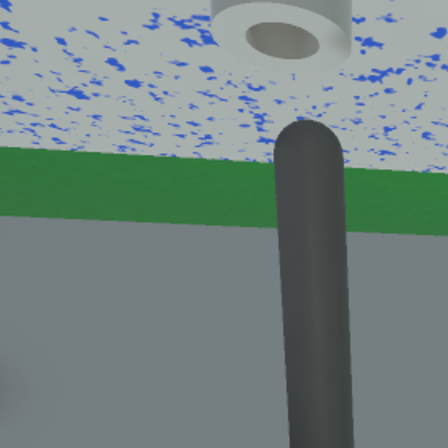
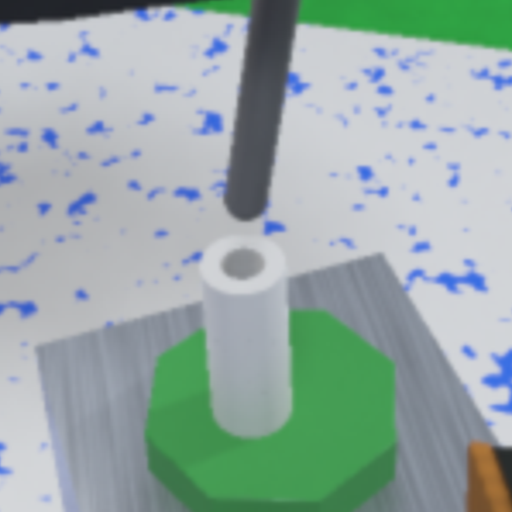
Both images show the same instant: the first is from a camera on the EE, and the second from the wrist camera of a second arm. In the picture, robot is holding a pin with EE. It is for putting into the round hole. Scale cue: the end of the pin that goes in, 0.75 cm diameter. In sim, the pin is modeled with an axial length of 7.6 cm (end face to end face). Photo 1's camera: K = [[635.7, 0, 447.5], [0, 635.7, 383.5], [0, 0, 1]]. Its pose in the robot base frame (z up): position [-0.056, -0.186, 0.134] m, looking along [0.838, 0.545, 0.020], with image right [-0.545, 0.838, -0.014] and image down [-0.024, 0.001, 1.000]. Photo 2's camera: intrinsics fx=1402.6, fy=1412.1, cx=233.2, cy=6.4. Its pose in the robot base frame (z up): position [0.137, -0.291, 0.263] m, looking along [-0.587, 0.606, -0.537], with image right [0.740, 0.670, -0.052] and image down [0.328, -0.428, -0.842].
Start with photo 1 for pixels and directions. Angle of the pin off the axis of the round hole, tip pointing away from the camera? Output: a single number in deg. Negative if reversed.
-9
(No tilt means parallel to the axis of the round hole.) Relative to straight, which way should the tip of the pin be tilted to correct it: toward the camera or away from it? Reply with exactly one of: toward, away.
away
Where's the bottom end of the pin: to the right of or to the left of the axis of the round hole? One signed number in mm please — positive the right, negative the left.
2.6
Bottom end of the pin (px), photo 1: (307, 120)
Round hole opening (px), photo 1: (282, 41)
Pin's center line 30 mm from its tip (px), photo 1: (319, 393)
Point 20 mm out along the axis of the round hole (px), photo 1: (281, 228)
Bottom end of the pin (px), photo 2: (243, 215)
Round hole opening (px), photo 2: (242, 263)
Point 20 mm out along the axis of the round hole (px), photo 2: (236, 171)
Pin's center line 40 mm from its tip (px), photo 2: (273, 16)
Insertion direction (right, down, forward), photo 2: [0.05, 0.84, 0.54]
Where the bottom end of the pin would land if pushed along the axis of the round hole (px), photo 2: (245, 252)
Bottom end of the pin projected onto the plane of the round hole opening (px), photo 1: (308, 42)
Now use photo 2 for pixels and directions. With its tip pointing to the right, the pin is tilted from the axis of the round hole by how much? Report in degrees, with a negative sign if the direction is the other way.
-9
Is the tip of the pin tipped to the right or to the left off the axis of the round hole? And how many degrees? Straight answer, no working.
Left, 9°
